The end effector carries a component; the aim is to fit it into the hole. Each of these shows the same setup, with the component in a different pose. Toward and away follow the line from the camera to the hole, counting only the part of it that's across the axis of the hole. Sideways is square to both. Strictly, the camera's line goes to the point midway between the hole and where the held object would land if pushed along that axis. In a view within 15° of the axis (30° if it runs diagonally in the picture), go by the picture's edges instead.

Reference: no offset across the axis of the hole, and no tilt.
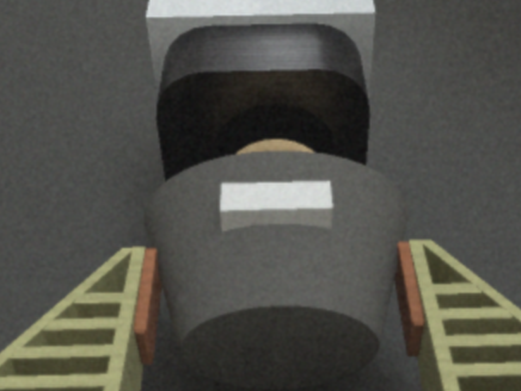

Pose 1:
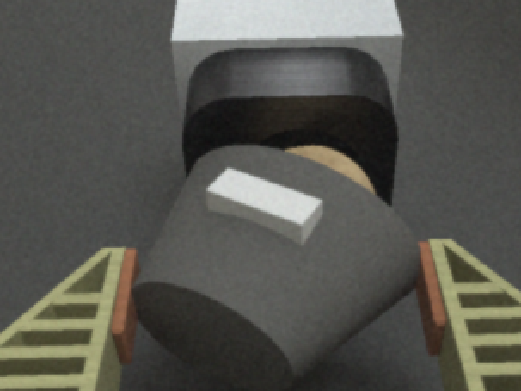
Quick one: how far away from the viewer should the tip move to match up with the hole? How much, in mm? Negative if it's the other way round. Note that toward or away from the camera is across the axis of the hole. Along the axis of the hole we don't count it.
1.9
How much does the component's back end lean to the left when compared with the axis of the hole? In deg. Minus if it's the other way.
31
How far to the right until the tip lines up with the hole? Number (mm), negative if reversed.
-4.9
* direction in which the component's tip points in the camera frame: [0.49, -0.62, 0.61]
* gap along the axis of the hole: 6.2 mm

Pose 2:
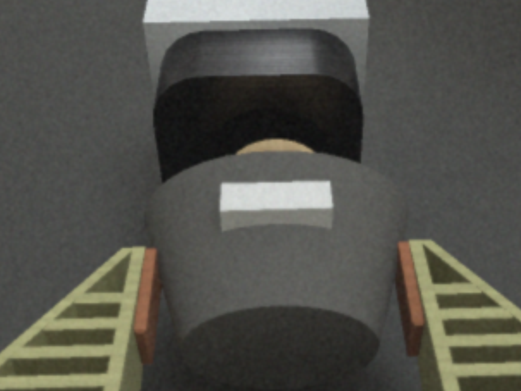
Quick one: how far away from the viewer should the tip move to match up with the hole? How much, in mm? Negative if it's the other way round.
1.8
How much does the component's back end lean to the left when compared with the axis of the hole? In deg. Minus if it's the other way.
0
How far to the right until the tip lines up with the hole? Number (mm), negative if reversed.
-1.0
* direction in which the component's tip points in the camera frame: [-0.03, -0.71, 0.71]
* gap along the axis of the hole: 9.6 mm

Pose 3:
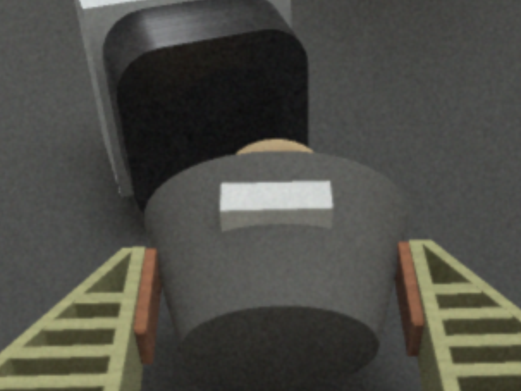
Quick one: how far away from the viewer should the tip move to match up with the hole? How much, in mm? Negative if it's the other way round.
0.8
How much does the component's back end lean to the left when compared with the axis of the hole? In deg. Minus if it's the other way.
16
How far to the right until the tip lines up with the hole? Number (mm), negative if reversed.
-2.7
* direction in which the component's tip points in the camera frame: [-0.03, -0.71, 0.71]
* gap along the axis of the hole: 25.6 mm

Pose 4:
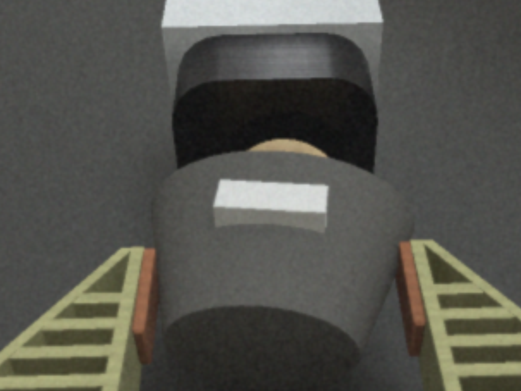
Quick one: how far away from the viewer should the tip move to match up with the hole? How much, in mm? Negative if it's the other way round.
4.1
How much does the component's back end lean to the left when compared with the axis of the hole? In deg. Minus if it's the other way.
7
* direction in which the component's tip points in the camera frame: [0.10, -0.71, 0.70]
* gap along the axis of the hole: 12.1 mm

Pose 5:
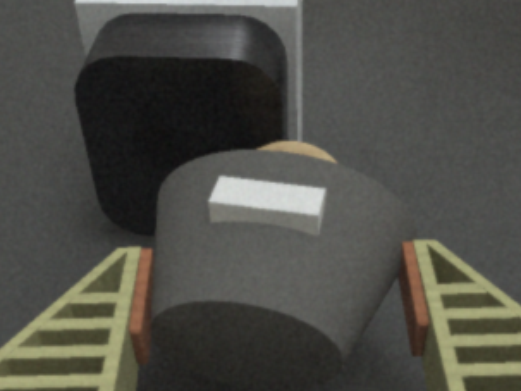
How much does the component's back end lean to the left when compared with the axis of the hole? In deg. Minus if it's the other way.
8
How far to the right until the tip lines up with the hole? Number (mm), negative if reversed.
-21.0
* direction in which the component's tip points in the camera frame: [0.20, -0.69, 0.70]
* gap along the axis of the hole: 12.0 mm

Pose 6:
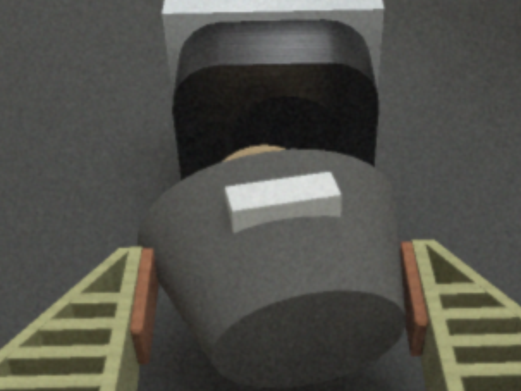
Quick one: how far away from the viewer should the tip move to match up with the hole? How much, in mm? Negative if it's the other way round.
0.2
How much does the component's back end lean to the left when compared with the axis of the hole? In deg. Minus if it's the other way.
-11
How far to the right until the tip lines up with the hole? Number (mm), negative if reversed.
5.7
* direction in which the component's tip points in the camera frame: [-0.22, -0.64, 0.74]
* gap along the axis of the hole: 13.7 mm

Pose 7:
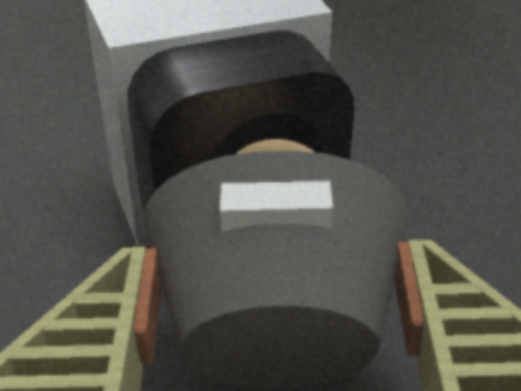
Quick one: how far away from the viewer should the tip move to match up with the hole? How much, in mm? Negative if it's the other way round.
0.2
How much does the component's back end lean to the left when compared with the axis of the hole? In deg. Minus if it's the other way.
18
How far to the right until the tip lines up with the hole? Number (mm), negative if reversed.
-0.2
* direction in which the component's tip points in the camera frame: [-0.03, -0.71, 0.71]
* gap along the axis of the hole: 5.1 mm
